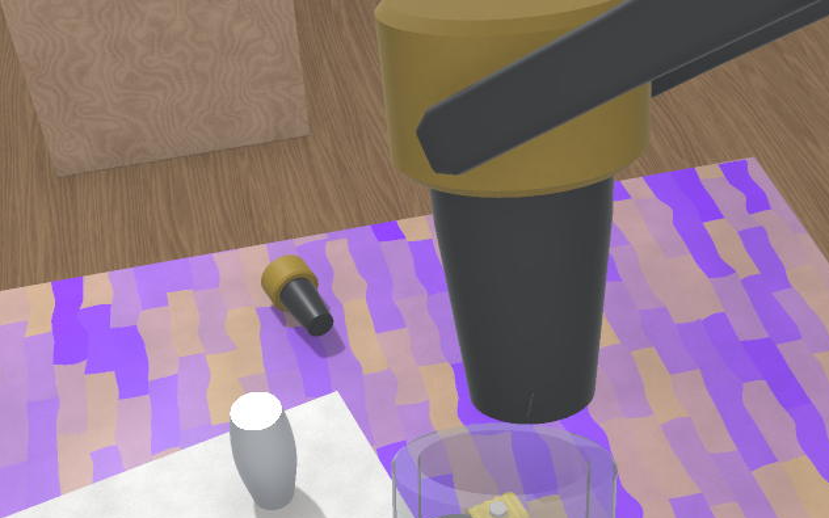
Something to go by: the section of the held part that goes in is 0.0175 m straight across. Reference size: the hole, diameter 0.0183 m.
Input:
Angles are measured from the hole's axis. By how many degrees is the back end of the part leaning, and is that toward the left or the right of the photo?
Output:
4°, toward the left.
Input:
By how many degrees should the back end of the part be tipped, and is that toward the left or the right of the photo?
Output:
4°, toward the right.
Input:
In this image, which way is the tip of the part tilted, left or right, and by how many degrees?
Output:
Right, 4 degrees
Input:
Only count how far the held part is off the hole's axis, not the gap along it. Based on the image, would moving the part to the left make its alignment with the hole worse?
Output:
No
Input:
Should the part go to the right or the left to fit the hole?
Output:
It should go to the left.
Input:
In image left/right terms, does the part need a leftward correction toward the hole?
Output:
Yes
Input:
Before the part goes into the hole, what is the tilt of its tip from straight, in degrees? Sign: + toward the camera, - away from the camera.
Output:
-12°
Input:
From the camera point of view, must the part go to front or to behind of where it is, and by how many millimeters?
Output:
To front, 3.5 mm
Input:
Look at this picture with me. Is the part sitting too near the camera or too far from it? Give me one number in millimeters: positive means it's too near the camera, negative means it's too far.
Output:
-3.5 mm
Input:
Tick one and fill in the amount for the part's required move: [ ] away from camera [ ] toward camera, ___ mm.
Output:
Toward camera, 3.5 mm
